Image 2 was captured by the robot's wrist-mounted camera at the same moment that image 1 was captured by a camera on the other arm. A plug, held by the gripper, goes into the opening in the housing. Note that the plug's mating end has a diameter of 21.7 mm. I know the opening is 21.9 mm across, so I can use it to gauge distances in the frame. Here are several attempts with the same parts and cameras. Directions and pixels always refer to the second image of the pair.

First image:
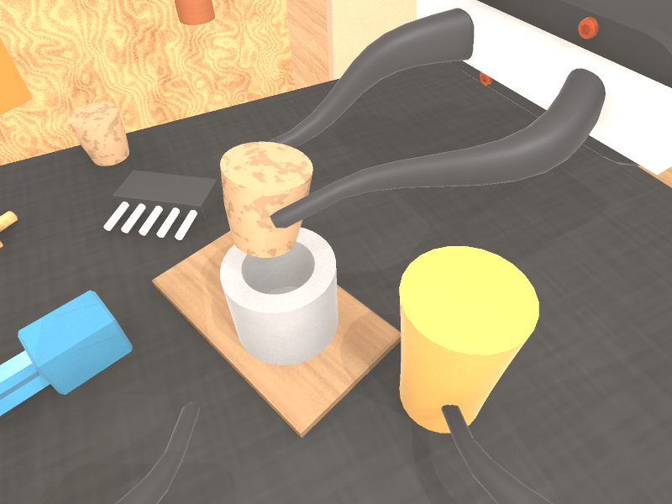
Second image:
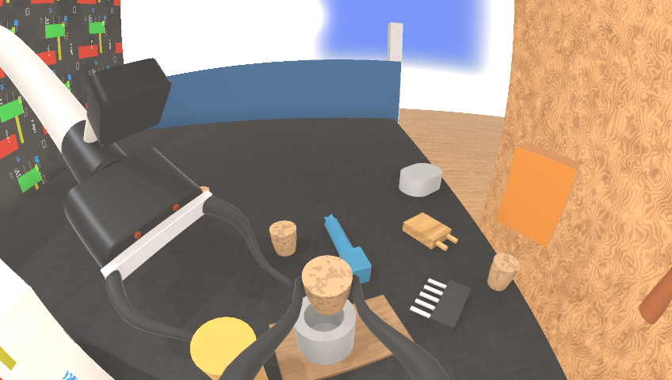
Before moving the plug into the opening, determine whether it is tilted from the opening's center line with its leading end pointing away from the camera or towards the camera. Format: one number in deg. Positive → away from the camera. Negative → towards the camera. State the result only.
10
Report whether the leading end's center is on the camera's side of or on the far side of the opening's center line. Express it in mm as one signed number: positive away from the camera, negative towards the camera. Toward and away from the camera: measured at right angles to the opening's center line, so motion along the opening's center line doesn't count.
1.7
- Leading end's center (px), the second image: (327, 300)

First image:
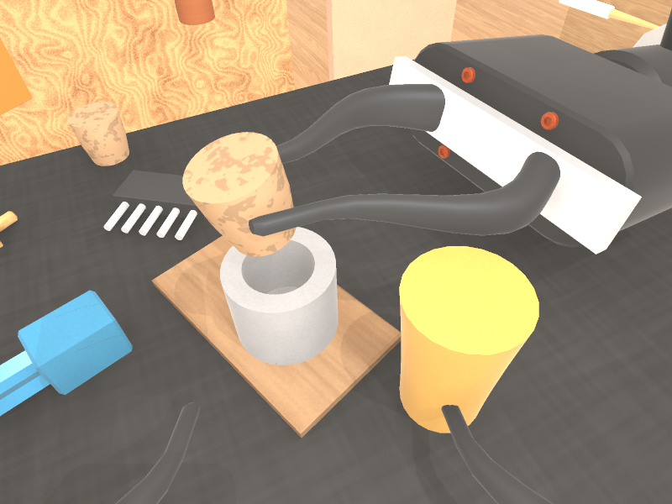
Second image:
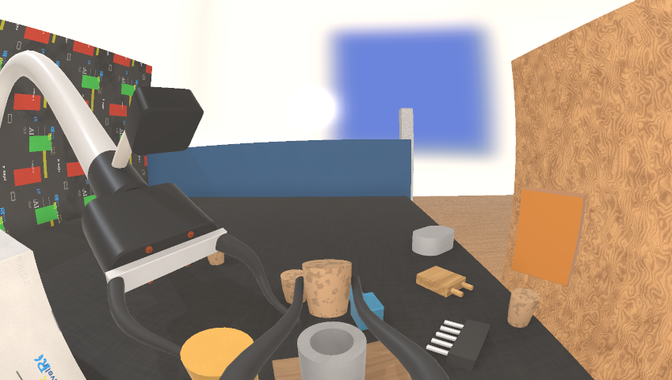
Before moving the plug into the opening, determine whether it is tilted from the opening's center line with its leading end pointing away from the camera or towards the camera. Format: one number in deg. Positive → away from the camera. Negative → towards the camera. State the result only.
-13
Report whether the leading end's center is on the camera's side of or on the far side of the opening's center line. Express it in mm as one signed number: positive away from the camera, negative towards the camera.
2.5
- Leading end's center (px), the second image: (328, 310)
